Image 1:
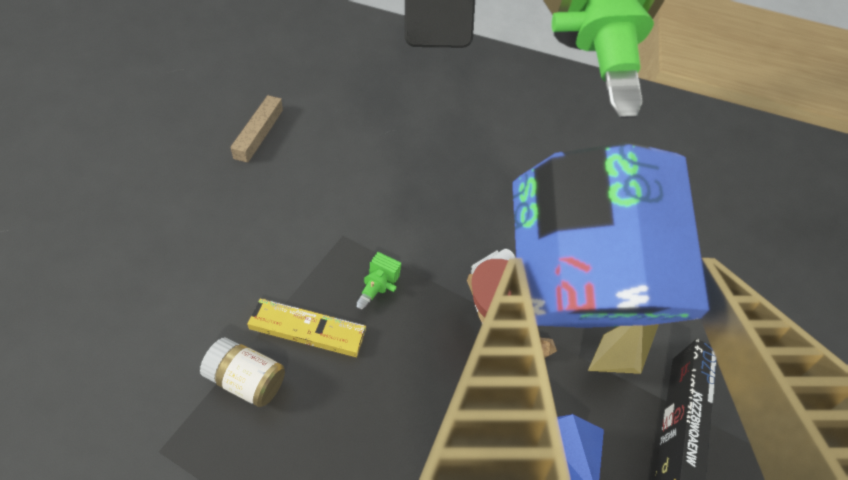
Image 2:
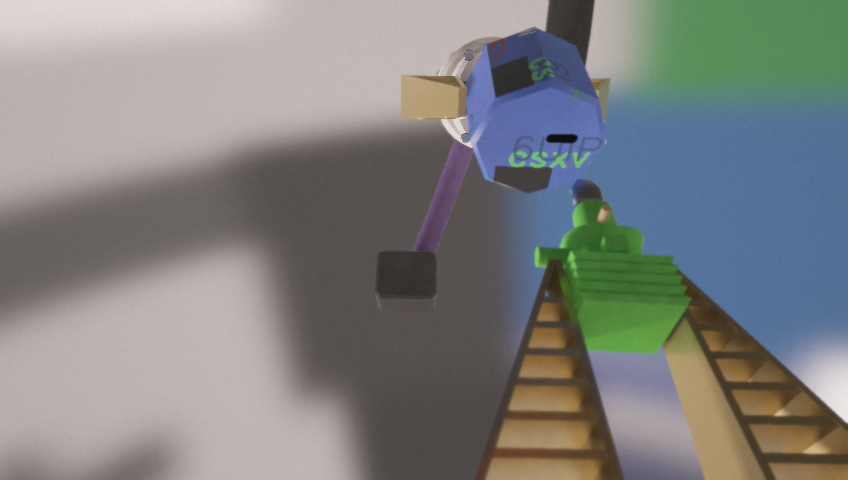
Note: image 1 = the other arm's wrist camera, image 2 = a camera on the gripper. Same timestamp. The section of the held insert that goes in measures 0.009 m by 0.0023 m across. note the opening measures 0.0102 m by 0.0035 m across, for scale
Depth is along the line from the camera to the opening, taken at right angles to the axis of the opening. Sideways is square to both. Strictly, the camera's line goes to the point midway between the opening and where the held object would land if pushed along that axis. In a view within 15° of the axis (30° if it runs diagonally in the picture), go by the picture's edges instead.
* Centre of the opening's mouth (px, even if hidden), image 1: (618, 180)
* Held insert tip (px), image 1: (628, 116)
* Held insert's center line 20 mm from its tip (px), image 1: (617, 54)
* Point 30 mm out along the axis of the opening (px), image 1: (606, 83)
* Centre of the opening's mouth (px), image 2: (561, 138)
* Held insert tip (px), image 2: (583, 180)
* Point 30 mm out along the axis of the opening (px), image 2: (581, 201)
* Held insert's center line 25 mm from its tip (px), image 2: (599, 241)
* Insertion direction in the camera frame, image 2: [0.01, -0.72, 0.70]
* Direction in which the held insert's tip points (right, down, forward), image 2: [0.05, -0.72, 0.70]
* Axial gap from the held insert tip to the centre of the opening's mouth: 17.9 mm
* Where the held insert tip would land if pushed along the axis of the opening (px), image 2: (572, 145)
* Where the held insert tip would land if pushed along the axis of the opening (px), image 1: (635, 176)

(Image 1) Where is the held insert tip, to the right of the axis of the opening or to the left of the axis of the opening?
Right

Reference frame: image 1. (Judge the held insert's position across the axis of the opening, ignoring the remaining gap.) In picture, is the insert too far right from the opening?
Yes

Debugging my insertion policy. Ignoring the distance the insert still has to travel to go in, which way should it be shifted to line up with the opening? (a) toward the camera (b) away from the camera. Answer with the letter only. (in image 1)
b

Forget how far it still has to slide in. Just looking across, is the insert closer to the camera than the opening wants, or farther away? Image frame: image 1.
closer

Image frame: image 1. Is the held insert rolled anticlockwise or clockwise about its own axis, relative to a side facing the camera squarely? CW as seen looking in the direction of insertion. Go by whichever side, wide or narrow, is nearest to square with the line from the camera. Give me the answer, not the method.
Anticlockwise
